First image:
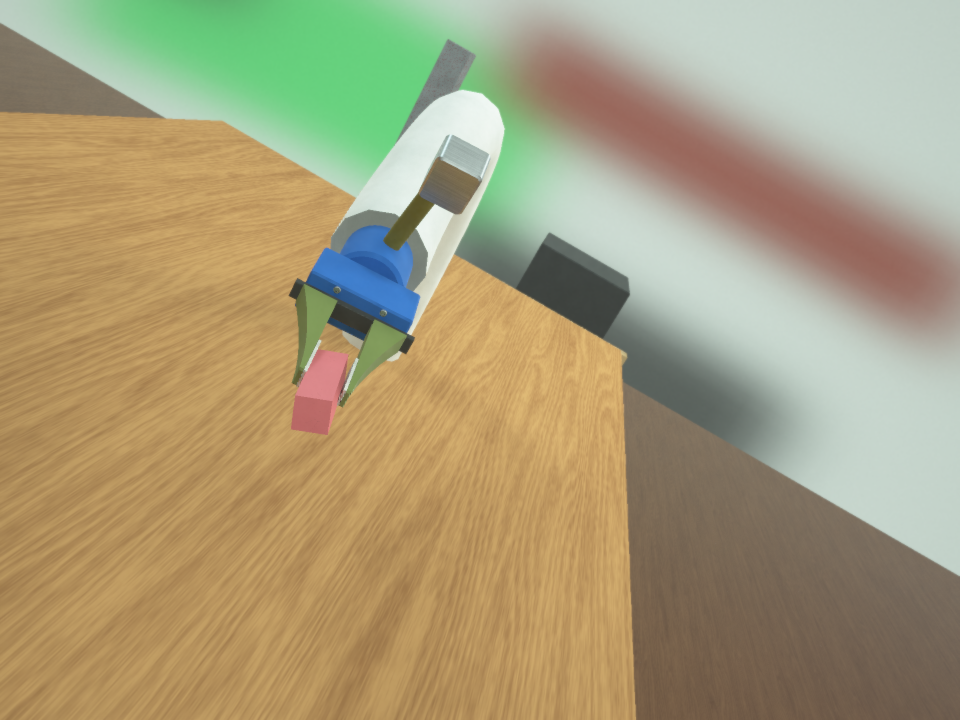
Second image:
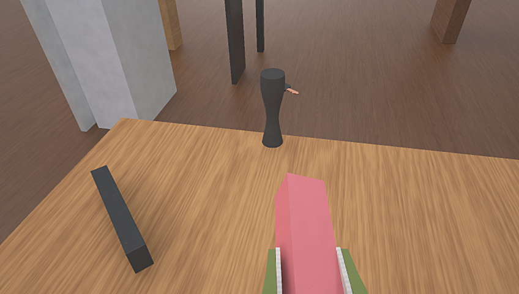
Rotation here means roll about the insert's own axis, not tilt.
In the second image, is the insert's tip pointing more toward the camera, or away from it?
Away
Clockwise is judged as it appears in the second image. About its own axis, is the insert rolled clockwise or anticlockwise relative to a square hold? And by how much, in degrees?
Clockwise, 18 degrees
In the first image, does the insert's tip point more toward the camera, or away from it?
Toward
